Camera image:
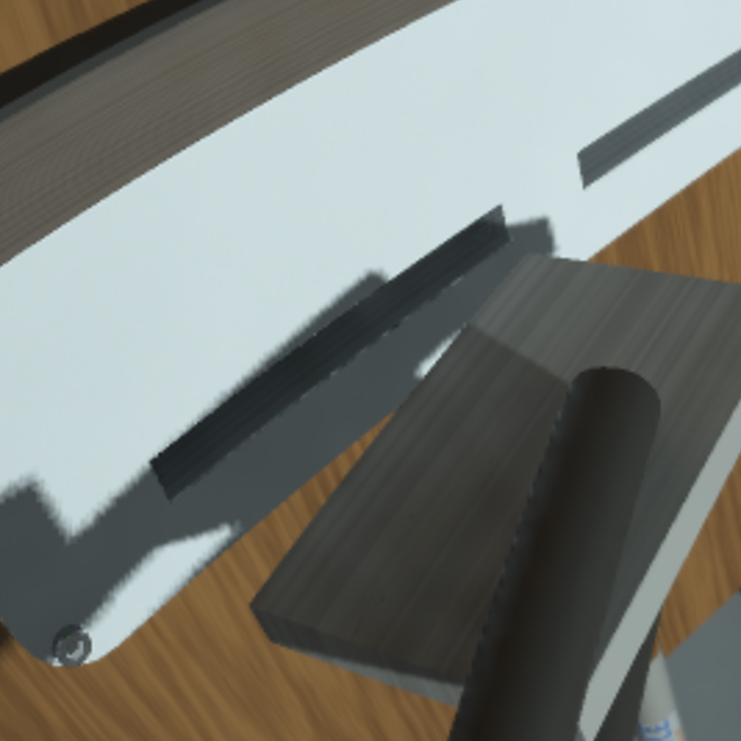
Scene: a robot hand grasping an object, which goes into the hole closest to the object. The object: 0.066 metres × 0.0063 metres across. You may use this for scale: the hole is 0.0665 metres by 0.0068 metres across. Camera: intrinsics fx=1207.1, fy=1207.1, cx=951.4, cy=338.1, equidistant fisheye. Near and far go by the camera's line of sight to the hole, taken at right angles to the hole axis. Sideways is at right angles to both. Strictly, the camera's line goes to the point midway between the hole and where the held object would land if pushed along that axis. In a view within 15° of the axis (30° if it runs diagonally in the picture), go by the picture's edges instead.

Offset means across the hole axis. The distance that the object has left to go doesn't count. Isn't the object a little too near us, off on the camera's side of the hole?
Yes
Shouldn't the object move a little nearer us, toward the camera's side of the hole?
No
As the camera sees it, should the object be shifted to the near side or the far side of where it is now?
the far side
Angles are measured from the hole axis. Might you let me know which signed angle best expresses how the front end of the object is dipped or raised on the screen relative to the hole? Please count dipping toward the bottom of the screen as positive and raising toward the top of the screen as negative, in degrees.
+12°
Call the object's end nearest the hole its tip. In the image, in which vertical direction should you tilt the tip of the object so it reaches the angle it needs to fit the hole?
Up
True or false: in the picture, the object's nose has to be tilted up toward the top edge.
True
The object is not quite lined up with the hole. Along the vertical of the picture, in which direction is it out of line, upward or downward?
Downward
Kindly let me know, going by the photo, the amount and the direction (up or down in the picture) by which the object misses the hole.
Down, 6.0 mm
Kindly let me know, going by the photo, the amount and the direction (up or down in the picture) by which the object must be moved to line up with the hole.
Up, 6.0 mm
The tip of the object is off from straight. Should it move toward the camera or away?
away
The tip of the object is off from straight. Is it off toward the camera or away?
toward
